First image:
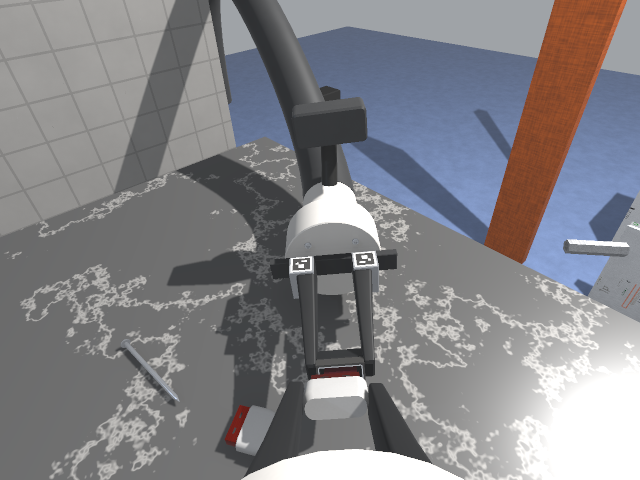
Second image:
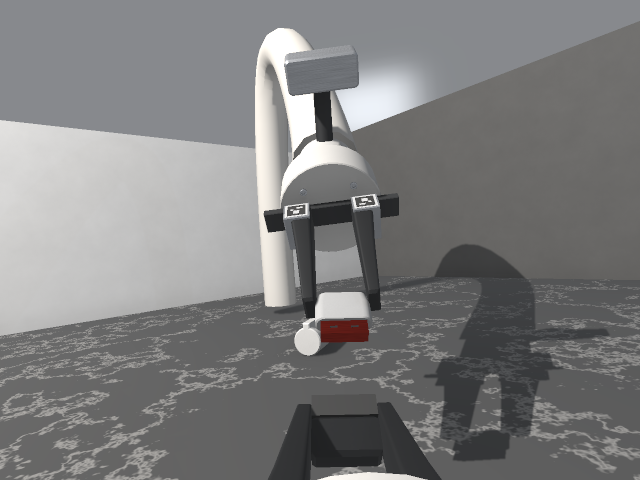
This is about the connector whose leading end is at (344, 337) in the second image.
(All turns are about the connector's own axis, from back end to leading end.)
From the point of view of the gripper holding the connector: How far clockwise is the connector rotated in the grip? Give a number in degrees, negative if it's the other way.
-6.1
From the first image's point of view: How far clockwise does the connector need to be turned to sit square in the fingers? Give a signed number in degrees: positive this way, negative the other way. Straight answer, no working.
6.1
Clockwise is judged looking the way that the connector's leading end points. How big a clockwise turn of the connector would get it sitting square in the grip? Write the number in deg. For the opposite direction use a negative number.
6.1
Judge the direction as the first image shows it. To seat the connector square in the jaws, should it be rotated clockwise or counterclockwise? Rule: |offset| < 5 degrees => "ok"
Clockwise
